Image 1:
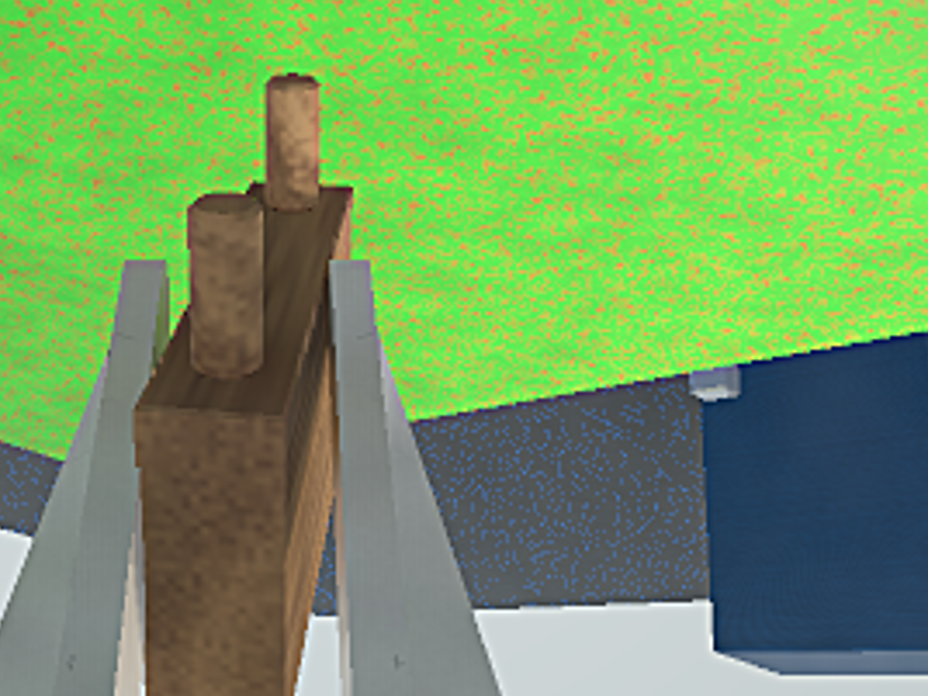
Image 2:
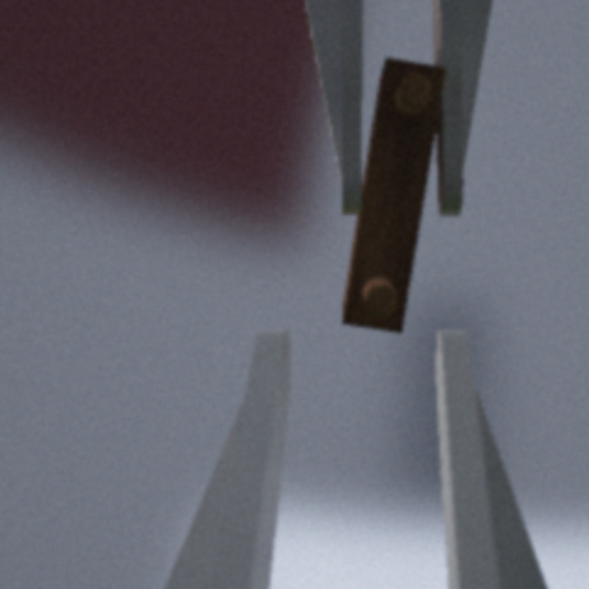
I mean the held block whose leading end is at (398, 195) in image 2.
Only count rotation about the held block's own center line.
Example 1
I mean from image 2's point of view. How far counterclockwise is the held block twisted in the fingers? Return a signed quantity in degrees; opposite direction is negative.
-9

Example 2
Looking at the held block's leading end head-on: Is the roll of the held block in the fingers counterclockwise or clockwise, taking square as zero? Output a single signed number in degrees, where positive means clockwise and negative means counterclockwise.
+9

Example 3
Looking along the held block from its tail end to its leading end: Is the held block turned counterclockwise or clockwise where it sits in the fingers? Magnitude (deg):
counterclockwise, 9 deg
